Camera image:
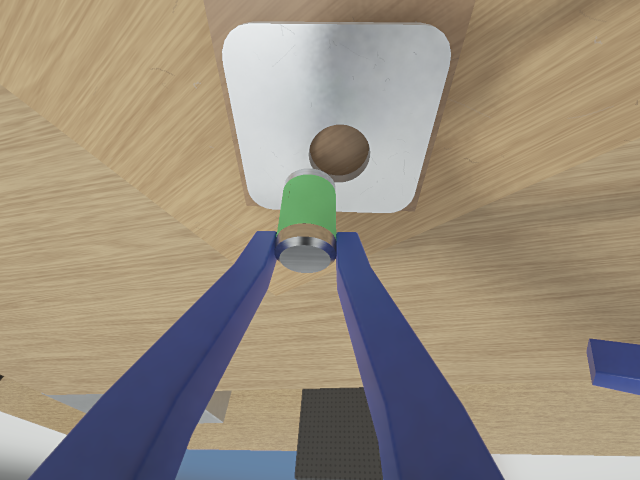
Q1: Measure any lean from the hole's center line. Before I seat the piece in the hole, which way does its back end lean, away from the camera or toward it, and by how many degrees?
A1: Away from the camera, by 11 degrees.
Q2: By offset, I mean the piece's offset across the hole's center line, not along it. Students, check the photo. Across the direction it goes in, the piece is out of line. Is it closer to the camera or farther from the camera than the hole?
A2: Farther
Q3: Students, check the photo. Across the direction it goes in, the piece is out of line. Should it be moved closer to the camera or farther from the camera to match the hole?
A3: Closer
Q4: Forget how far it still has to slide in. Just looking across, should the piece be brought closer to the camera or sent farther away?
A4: closer
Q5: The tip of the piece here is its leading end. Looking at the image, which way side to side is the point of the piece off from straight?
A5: Left
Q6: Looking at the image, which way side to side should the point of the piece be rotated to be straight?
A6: Right
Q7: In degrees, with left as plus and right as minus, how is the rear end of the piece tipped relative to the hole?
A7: -2°
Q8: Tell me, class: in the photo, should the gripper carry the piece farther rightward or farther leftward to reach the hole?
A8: It should carry it farther rightward.
